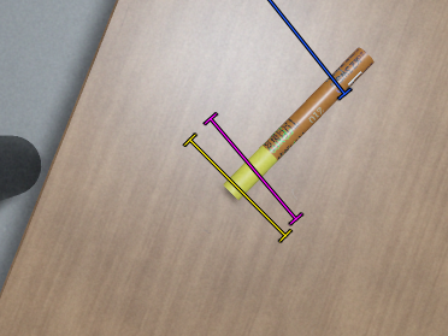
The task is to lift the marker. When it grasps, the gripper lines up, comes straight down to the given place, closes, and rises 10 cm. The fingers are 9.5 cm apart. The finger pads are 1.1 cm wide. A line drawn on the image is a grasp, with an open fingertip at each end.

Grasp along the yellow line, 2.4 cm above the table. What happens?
The fingers miss it, and close on air.
